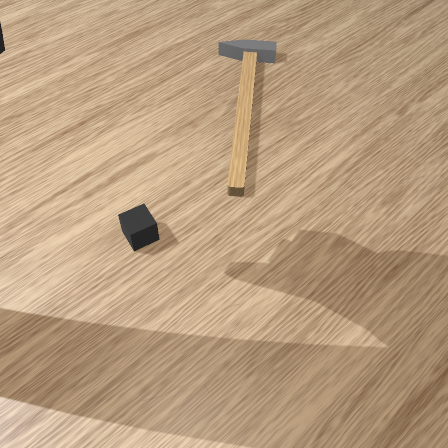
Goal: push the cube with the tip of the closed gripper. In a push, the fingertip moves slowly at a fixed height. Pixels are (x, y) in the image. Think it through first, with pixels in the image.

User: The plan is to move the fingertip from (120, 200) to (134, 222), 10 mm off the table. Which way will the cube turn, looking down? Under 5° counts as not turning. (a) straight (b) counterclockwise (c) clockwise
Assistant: Center of mass: (139, 227)
The line of the push goes through the center of mass.
That leaves almost no lever to turn it.
Answer: a
